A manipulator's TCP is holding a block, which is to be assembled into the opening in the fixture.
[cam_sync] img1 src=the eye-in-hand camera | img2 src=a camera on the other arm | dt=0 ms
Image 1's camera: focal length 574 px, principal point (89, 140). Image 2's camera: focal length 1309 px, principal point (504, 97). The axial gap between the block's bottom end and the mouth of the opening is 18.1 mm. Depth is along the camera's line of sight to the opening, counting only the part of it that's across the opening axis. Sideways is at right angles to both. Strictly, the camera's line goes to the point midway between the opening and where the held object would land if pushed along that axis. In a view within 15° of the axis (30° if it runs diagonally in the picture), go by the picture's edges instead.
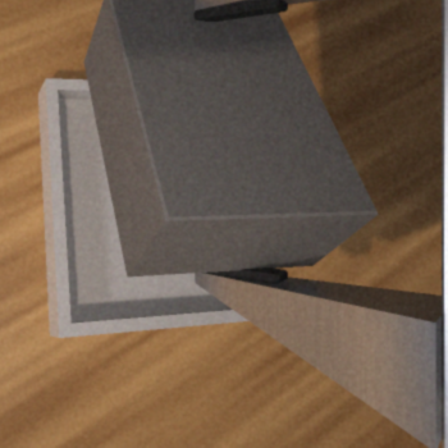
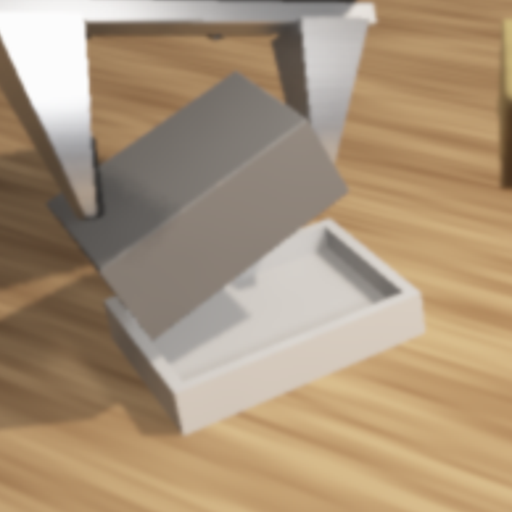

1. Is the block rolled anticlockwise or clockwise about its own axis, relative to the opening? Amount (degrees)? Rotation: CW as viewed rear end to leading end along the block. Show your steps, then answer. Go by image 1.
Across its leading end, its midline runs from (104, 157) to (266, 157)
Matched to the opening, that would run from (104, 157) to (266, 157)
So it's rolled about 0°
Answer: 0°
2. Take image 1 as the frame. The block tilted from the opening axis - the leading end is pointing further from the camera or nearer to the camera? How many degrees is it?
10° nearer
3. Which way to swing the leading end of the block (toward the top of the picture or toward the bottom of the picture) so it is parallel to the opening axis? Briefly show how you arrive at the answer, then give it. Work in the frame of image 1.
Leading end at (188, 157)
20 mm back along its center line: (226, 97)
If it were straight, that would be at (233, 130)
The difference has a component of 32.8 px toward the top of the picture
At about 5.38 px/mm, that's 32.8 / 5.38 = 6.1 mm
Its rear end leans asin(6.1 / 20) = 18° that way, so its leading end points toward the bottom of the picture
Answer: up
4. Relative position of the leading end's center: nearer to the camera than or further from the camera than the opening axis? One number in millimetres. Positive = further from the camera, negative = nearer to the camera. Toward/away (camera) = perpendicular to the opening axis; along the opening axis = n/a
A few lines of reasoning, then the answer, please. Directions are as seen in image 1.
Image 1: leading end at (188, 157), opening at (146, 198)
Image 2: leading end at (220, 232), opening at (260, 296)
Let g be the gap along the axis, d the offset away from image 1's camera, and s the offset downward in image 1
s ≈ -3.5 mm
In image 1 it looks 12.1 mm out along the axis: 0.39 g + 0.92 d + 0.03 s = 12.1
In image 2 it looks 16.3 mm out along the axis: 0.86 g + 0.37 d + 0.37 s = 16.3
Solving: g = 18.0 mm, d = 5.6 mm
Answer: 5.6
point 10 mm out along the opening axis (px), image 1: (161, 190)
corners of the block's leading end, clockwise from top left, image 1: (85, 64), (232, 71), (309, 265), (128, 275)
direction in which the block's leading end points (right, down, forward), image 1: [-0.23, 0.59, 0.78]
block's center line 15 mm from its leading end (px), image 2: (188, 184)
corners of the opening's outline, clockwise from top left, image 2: (119, 301), (325, 226), (404, 292), (182, 382)
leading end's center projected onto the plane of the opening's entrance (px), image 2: (232, 298)
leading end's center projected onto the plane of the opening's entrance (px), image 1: (158, 175)
